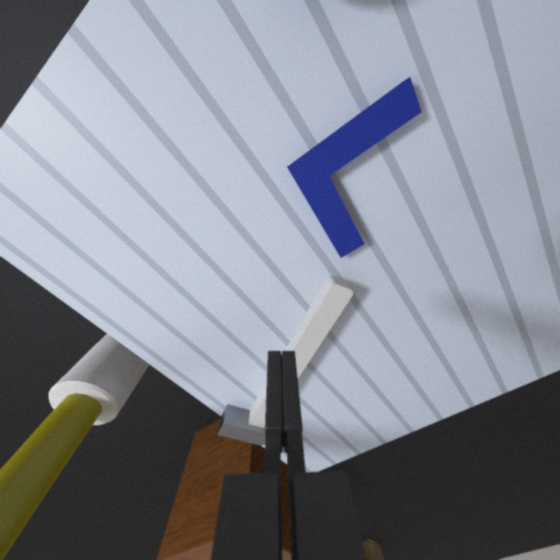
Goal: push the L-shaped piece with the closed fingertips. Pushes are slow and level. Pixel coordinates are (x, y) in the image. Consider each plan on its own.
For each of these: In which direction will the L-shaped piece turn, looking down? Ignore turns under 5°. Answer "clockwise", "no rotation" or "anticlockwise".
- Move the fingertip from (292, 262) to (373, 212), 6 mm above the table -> anticlockwise
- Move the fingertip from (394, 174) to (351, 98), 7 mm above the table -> anticlockwise
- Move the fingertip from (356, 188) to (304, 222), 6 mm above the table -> clockwise
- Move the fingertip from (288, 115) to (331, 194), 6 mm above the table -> anticlockwise
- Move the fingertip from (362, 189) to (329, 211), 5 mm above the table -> clockwise
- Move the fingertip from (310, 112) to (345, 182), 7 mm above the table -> no rotation
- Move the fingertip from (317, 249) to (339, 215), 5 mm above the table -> anticlockwise
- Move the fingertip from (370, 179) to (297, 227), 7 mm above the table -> clockwise
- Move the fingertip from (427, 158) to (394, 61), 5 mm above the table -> anticlockwise
